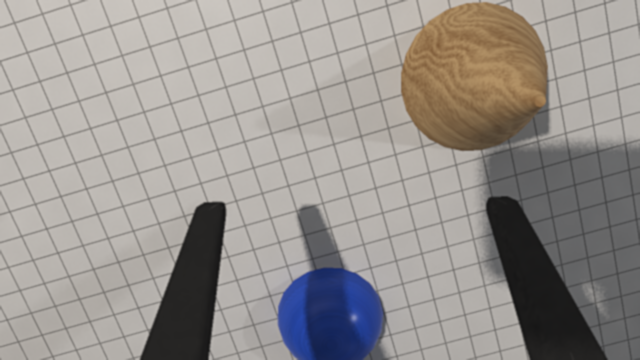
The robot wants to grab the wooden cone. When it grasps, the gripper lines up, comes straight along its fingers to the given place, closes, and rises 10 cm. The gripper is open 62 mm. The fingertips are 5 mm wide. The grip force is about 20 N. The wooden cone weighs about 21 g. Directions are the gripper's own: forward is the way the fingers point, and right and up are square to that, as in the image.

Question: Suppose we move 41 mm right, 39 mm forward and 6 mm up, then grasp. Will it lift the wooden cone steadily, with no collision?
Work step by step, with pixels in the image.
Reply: Open fingertips: [382, 85] and [603, 81]
Their height above the table: 26 mm
Way in: clear.
The fingers overlap it by 19 mm from their tips.
Width at the pads: 26 mm
Once gripped, the pads press on it about 25° from head-on.
Weight: about 21 g
Center of mass: [487, 83]
The pads can hold that.
Answer: Yes.
